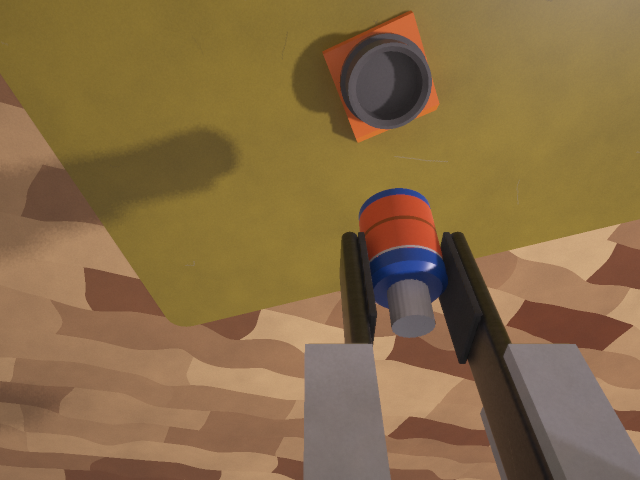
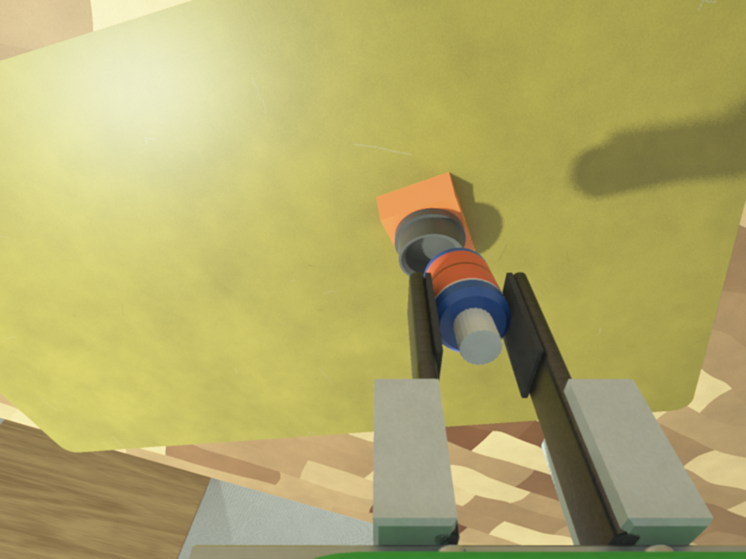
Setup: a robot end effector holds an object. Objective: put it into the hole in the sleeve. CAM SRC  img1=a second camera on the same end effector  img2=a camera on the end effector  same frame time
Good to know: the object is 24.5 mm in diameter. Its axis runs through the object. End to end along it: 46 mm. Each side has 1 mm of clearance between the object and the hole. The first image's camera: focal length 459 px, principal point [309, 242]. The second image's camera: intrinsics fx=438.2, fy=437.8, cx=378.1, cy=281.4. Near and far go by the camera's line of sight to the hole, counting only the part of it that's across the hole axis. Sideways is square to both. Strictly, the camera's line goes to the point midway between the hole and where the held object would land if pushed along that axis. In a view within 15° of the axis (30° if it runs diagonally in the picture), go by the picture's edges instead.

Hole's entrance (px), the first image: [389, 87]
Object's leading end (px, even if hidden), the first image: [393, 210]
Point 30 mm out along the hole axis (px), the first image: [405, 105]
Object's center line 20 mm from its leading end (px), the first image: [401, 254]
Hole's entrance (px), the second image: [431, 259]
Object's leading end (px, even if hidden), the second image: [455, 275]
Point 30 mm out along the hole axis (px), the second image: [435, 304]
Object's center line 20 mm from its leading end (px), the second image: [464, 301]
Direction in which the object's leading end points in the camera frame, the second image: [0.00, -0.46, 0.89]
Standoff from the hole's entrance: 43.3 mm
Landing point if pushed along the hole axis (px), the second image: [445, 205]
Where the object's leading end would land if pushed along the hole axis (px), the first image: [375, 167]

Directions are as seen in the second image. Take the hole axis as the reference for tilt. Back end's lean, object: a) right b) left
a

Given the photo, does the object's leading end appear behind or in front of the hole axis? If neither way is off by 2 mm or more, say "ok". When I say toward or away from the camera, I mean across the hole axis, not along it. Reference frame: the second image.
In front

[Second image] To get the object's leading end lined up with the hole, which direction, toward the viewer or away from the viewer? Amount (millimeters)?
31.8 mm away

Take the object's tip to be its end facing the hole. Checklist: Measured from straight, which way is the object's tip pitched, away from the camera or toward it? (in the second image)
The tip is pitched 19° away from the camera.

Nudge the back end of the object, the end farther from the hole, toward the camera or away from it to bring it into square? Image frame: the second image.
Away from it

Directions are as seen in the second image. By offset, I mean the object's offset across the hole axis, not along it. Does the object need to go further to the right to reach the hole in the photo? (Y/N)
N

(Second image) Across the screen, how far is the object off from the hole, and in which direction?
9.4 mm to the right

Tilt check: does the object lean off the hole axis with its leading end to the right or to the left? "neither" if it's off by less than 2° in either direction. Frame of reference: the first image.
Right

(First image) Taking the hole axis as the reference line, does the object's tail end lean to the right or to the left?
Left
